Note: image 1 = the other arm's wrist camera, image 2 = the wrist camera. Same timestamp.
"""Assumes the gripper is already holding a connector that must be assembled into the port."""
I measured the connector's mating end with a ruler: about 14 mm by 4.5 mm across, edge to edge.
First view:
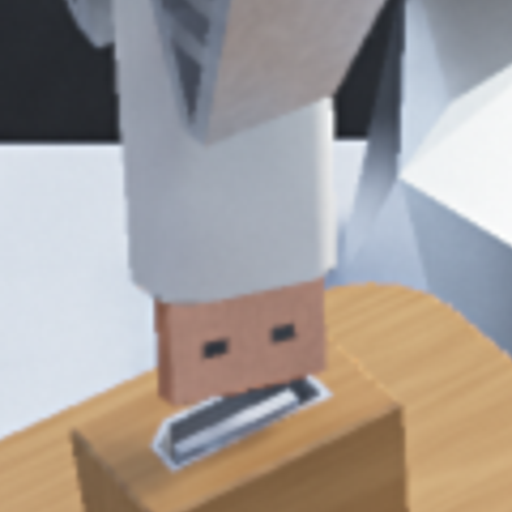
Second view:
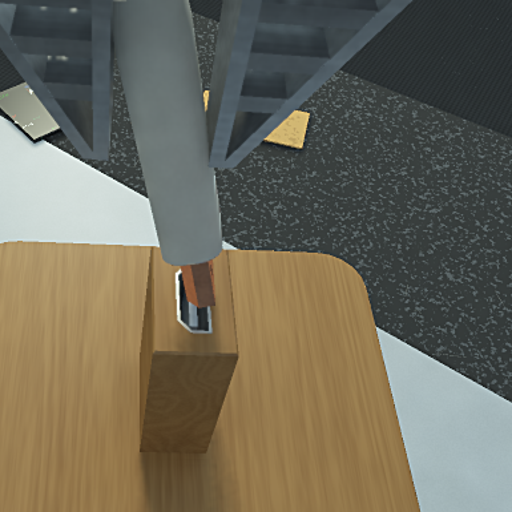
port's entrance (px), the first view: [235, 414]

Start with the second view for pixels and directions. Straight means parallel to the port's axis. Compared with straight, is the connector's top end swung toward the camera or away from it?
The top end is swung away from the camera.
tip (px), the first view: [238, 382]

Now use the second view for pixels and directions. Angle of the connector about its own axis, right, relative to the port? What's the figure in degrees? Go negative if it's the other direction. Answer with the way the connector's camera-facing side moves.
-2
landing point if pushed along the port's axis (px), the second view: [197, 296]
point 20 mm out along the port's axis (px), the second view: [210, 208]

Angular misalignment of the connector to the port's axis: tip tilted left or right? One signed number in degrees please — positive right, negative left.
18

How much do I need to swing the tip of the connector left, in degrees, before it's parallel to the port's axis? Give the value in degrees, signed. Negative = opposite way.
18
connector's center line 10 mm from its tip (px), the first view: [232, 264]
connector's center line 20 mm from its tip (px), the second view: [180, 171]
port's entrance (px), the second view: [192, 297]
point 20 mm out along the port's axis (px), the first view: [213, 219]
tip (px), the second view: [200, 281]

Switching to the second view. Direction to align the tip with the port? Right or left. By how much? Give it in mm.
0.8 mm left

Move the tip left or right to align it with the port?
left
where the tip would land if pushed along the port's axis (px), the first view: [242, 419]

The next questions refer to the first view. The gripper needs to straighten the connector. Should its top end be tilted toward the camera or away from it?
toward

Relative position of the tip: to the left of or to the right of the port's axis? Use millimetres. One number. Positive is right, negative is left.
0.5
